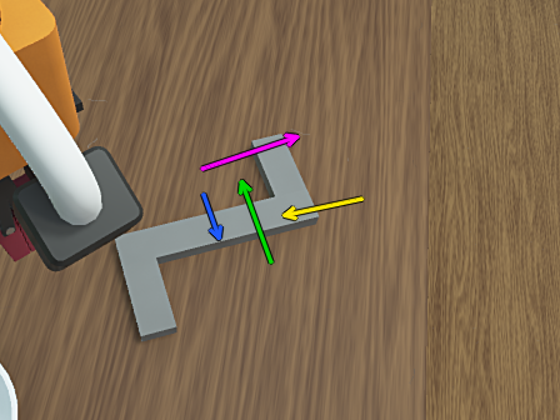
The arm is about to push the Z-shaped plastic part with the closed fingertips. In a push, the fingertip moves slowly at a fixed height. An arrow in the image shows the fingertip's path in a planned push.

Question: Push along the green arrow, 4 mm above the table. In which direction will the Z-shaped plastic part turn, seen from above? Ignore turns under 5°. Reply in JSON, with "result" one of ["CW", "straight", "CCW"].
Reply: {"result": "CCW"}

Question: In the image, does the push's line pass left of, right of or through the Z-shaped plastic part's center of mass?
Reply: Right of it

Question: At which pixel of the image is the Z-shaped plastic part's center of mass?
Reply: (216, 230)

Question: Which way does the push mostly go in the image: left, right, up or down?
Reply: up

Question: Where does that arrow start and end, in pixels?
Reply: From (271, 262) to (241, 182)
